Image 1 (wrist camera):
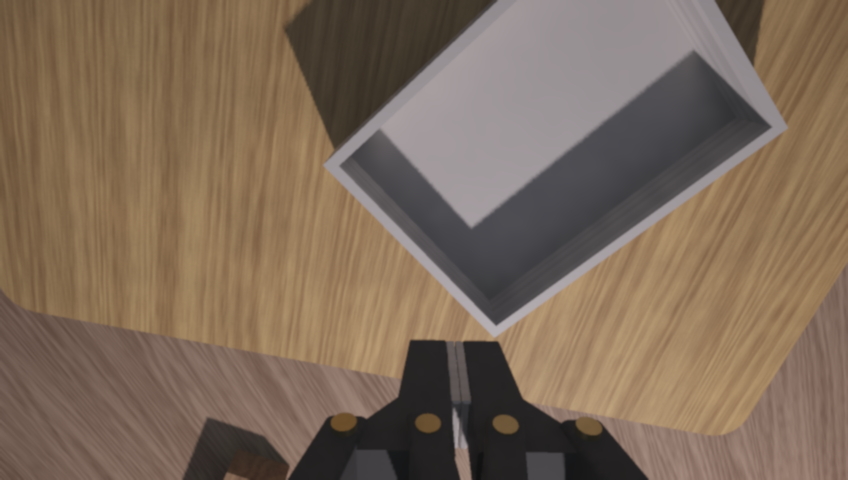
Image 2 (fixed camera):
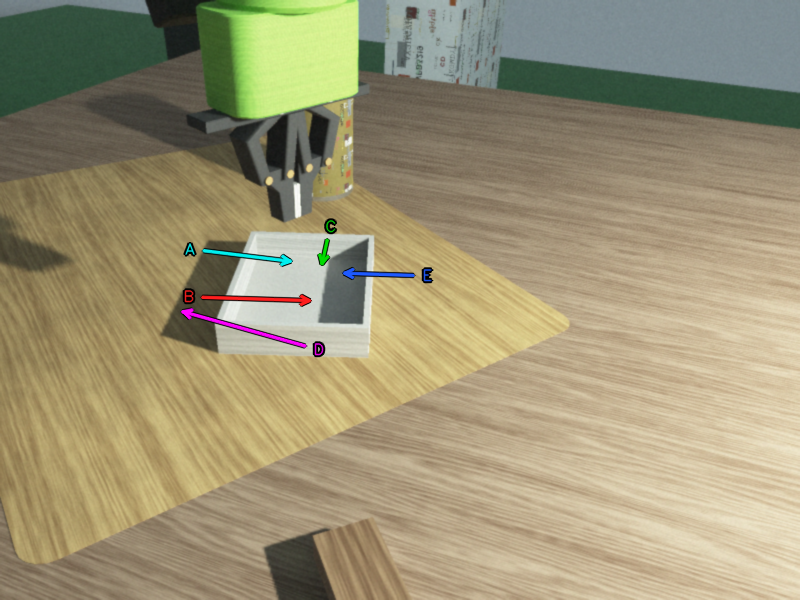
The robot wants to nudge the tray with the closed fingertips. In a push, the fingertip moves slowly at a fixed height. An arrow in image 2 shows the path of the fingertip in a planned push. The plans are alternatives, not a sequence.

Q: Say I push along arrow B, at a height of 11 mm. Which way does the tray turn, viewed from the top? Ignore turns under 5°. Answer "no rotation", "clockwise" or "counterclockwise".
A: counterclockwise

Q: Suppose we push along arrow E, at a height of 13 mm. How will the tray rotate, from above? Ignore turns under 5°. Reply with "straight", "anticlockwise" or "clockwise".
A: anticlockwise

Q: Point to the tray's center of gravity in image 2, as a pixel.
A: (304, 293)
